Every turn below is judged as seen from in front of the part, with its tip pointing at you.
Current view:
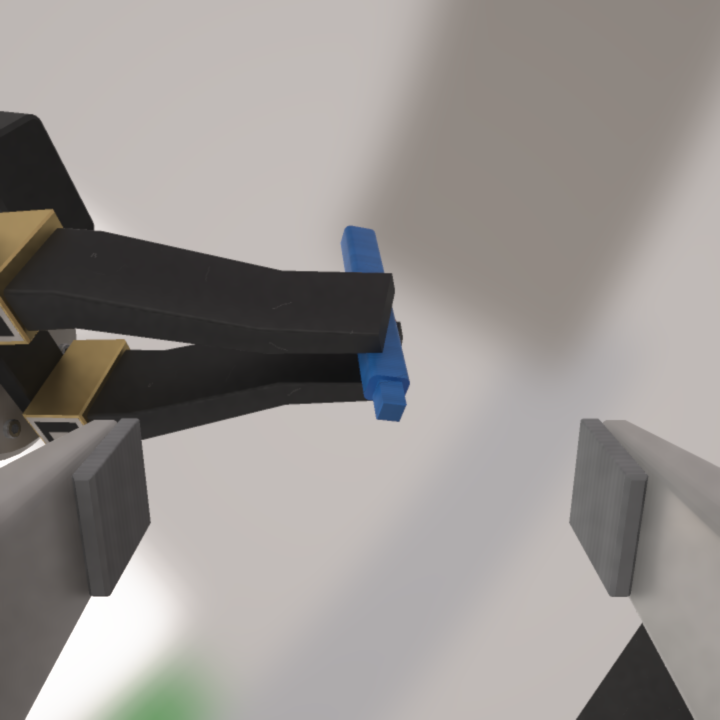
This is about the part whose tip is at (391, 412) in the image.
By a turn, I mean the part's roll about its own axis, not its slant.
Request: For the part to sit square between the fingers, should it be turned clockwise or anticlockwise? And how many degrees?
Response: anticlockwise, 25 degrees

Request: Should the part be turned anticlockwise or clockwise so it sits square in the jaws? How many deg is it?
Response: anticlockwise, 25 degrees
